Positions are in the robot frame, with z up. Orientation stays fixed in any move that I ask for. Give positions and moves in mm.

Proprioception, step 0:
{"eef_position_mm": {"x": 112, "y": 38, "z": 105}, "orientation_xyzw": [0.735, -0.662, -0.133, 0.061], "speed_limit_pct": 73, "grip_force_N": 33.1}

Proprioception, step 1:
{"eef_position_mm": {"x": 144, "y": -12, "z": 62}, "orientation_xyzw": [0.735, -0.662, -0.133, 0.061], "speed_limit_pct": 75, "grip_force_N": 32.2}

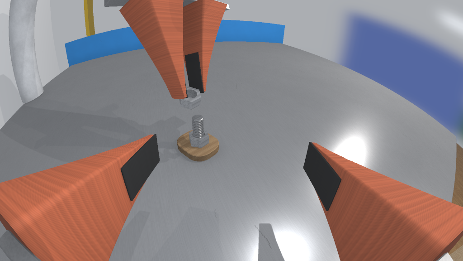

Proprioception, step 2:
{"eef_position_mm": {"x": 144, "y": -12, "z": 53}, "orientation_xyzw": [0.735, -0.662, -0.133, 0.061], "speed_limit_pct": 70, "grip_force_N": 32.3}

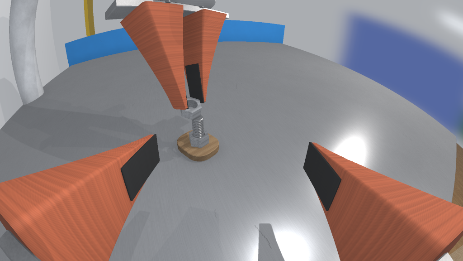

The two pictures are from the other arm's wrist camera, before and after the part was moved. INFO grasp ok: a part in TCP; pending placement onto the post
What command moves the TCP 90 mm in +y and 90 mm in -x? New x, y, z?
{"x": 54, "y": 78, "z": 53}
